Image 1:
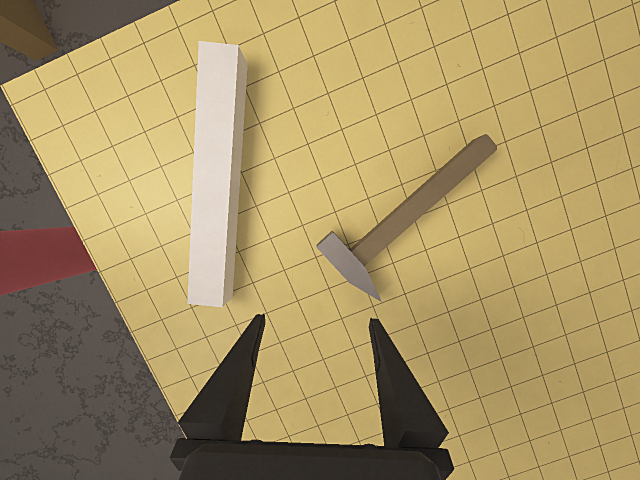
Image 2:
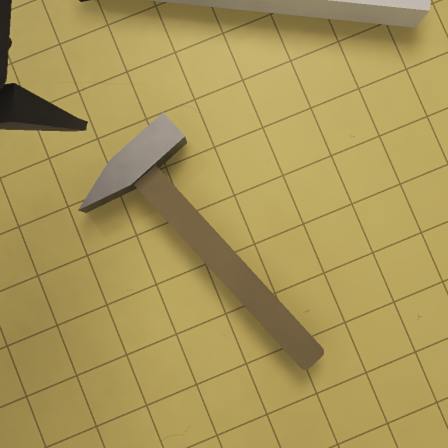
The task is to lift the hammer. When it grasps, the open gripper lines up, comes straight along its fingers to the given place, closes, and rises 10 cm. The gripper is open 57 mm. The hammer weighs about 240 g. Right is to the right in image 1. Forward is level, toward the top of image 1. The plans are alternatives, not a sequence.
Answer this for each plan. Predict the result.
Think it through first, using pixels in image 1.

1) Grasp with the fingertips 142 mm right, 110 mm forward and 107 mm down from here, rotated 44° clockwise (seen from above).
Open fingertips: [453, 131] and [493, 177]
Their height above the table: 12 mm
Way in: clear.
The fingers overlap it by 6 mm from their tips.
Width at the pads: 18 mm
Once gripped, the pads press on it head-on.
Weight: about 240 g
Center of mass: [355, 256]
That's more twist than the pads can resist.
Answer: It swings in the fingers, since they grip too far from its center of mass.

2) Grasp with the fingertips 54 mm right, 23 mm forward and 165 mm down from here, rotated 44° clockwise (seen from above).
Open fingertips: [348, 223] and [381, 257]
Their height above the table: -47 mm
Way in: a finger hits the hammer at [328, 254].
Answer: A finger hits the hammer on the way in.

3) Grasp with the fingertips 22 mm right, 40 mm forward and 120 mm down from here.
Open fingertips: [312, 228] and [369, 230]
Their height above the table: -1 mm
Way in: a finger hits the hammer at [372, 244].
Answer: A finger hits the hammer on the way in.

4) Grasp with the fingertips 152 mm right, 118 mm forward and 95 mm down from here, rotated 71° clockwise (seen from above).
Open fingertips: [487, 108] and [501, 174]
Their height above the table: 24 mm
Way in: clear.
Between the pads: nothing. They close 8 mm short of it.
Answer: The fingers miss it, and close on air.

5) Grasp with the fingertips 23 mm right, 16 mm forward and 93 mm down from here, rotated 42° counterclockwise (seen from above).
Open fingertips: [319, 278] and [368, 239]
Their height above the table: 26 mm
Way in: clear.
Between the pads: nothing. They close 3 mm short of it.
Answer: The fingers miss it, and close on air.
